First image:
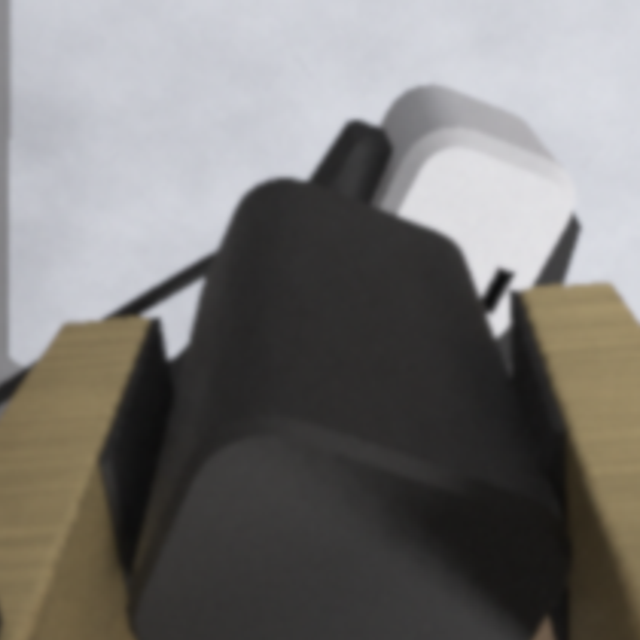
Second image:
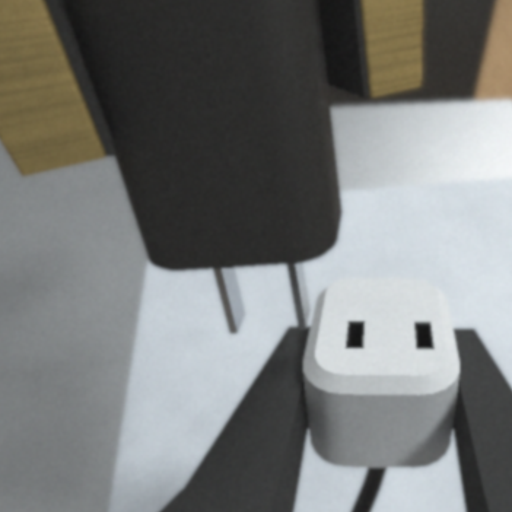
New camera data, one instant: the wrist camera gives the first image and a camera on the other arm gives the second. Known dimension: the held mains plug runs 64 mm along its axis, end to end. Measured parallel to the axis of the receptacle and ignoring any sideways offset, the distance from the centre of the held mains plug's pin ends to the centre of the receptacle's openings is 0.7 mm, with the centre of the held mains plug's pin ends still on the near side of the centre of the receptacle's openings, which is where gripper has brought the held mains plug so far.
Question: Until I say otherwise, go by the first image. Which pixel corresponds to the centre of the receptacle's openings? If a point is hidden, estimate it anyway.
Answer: (458, 278)
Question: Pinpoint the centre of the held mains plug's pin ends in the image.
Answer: (329, 222)
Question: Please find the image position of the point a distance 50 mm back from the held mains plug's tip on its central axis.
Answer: (343, 467)
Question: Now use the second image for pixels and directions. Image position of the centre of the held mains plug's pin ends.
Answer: (271, 323)
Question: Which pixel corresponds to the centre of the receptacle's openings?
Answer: (389, 334)
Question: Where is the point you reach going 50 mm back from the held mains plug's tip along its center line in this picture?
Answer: (210, 34)
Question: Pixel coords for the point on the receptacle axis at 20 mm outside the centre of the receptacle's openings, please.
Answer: (391, 239)
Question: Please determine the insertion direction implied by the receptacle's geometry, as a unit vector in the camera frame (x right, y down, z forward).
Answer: [-0.01, 0.87, 0.50]
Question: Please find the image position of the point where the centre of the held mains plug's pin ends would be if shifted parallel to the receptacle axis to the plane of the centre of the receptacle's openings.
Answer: (272, 326)
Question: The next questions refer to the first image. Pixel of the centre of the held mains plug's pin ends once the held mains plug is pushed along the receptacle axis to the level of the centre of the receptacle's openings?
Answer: (329, 219)
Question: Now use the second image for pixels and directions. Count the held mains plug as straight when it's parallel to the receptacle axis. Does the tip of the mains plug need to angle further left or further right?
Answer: Further left
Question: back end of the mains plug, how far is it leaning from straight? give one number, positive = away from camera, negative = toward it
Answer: +2°
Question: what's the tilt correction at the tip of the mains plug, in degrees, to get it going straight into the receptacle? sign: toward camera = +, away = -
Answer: -2°
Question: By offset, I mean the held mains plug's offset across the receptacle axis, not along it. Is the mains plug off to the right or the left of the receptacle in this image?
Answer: The left
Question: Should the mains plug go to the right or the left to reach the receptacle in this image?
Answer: The right
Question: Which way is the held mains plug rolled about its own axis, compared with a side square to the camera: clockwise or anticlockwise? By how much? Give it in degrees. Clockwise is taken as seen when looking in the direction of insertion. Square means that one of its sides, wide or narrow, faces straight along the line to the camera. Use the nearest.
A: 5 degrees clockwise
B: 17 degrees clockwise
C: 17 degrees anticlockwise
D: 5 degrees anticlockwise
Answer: B
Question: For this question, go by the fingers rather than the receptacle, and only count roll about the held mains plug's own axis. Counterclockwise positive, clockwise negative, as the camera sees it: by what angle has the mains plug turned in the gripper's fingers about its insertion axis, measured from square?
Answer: -28°
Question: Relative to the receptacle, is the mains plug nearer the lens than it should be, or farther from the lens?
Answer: Farther
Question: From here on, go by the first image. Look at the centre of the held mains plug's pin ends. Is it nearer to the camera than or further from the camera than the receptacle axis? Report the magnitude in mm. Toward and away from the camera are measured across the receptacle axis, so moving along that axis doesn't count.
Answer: Nearer, 16 mm
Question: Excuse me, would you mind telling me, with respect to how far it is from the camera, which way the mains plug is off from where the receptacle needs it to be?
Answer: Too near the camera
